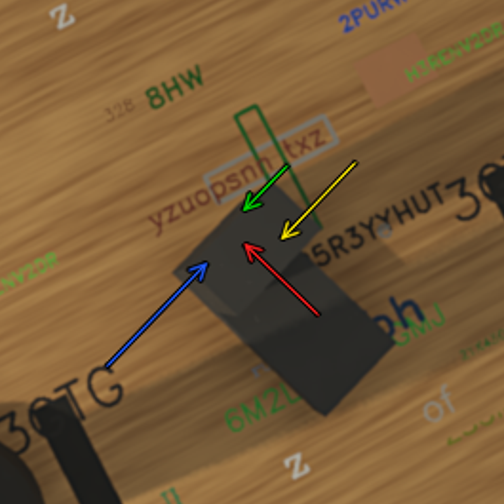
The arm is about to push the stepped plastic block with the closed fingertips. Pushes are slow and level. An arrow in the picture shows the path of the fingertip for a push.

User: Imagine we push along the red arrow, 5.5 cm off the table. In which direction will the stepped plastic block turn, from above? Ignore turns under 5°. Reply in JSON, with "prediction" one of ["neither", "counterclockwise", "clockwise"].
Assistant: {"prediction": "neither"}
